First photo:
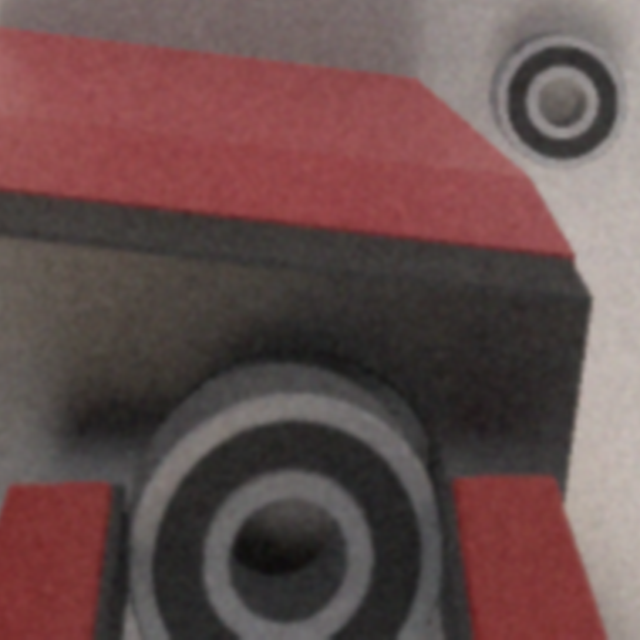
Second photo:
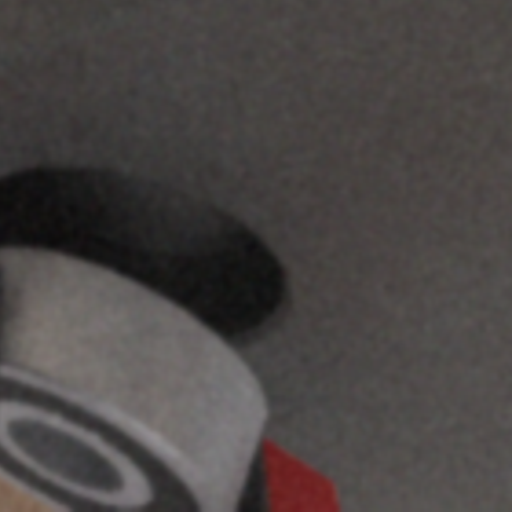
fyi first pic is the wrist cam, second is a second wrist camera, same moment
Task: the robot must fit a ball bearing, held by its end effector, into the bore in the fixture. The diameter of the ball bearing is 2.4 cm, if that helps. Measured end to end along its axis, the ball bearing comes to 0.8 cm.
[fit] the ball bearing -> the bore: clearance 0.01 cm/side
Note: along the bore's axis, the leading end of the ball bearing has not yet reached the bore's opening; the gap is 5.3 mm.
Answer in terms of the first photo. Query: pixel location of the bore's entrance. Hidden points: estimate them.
(294, 496)

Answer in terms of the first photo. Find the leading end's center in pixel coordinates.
(277, 517)

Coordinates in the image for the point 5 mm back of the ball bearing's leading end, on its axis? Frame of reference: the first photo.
(284, 543)

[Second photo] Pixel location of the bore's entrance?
(123, 265)

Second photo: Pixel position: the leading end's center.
(110, 347)

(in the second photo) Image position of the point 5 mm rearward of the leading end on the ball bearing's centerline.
(82, 413)

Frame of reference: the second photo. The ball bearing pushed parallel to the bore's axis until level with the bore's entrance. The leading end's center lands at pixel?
(126, 279)

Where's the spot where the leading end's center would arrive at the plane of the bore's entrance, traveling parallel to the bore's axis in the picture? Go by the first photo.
(277, 482)

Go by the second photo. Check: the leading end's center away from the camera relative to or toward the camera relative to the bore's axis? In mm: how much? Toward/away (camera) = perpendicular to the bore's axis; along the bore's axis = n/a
away, 2 mm

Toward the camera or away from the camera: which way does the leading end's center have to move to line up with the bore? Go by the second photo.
toward

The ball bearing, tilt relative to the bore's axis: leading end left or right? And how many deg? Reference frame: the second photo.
right, 10°

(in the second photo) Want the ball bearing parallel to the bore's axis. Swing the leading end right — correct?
no

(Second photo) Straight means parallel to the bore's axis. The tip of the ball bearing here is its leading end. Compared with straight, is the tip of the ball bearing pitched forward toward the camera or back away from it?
The tip is pitched forward toward the camera.

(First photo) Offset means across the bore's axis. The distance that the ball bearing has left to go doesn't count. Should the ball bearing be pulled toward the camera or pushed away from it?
pushed

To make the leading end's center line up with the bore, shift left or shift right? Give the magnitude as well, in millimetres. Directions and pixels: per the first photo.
right, 1 mm

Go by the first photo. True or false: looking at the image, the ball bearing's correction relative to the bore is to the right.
True
